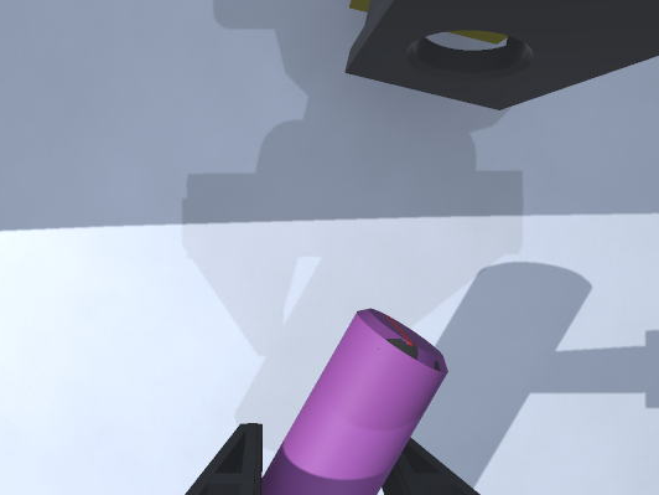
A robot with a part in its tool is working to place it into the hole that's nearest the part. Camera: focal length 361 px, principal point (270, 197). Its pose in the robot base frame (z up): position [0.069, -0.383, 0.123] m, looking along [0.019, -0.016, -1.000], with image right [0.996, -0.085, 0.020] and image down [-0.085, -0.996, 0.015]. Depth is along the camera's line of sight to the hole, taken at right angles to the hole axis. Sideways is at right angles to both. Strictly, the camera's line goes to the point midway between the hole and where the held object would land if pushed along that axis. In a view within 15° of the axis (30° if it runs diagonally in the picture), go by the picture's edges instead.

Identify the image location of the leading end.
(404, 331)

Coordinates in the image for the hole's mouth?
(465, 58)

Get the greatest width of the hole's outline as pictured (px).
113 px

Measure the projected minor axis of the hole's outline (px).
44 px

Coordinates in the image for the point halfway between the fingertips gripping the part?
(317, 443)

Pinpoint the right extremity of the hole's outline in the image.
(523, 61)

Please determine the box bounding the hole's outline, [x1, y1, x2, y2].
[412, 34, 525, 78]

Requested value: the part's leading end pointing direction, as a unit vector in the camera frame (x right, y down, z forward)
[0.49, -0.87, -0.02]

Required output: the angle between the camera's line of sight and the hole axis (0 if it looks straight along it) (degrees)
66°

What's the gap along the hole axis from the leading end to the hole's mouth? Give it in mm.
64.0 mm

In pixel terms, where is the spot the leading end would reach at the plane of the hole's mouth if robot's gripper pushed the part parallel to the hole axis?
(470, 55)

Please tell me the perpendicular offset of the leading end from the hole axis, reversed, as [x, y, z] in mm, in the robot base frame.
[0.1, 0.0, -2.3]

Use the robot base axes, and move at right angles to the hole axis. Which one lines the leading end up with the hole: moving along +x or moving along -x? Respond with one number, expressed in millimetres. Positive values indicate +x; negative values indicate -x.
+0.1

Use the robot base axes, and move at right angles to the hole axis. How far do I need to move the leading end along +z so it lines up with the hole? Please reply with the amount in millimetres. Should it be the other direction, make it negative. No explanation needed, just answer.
-2.3

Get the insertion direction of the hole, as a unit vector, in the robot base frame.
[0.31, 0.95, 0.00]

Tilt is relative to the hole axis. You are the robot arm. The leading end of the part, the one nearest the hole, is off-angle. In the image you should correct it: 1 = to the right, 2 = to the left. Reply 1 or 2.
2

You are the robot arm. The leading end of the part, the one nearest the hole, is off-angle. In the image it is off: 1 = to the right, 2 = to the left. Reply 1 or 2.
1

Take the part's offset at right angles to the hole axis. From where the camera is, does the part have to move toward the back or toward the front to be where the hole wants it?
back

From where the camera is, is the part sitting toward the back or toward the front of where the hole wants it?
front
